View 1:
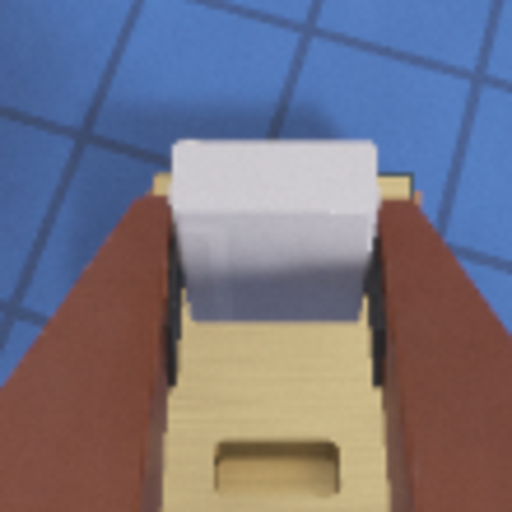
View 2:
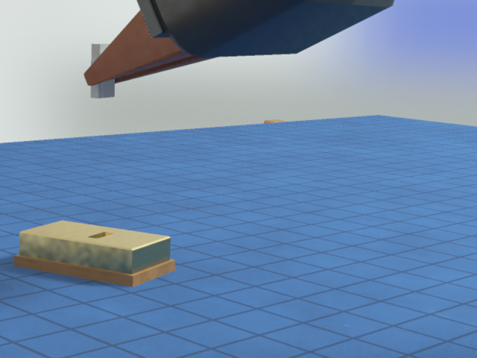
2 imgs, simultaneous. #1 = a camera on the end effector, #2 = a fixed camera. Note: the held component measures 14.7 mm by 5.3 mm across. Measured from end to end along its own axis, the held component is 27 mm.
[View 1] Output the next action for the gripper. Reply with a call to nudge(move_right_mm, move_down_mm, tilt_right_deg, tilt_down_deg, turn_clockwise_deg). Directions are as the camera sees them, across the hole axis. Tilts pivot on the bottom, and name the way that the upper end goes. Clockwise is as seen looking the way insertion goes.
nudge(0.0, 0.1, 0, 0, 0)
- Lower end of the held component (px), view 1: (274, 292)
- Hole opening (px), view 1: (277, 468)
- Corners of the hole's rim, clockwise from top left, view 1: (214, 439), (339, 440), (341, 497), (213, 495)
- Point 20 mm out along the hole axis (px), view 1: (276, 431)
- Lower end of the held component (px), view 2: (102, 97)
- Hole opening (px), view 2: (100, 235)
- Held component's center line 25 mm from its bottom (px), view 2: (103, 47)
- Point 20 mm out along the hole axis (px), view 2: (101, 197)
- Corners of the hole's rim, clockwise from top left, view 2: (86, 237), (104, 231), (114, 233), (97, 238)
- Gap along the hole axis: 71.5 mm
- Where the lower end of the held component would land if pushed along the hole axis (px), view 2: (100, 235)
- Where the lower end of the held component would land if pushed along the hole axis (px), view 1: (276, 467)
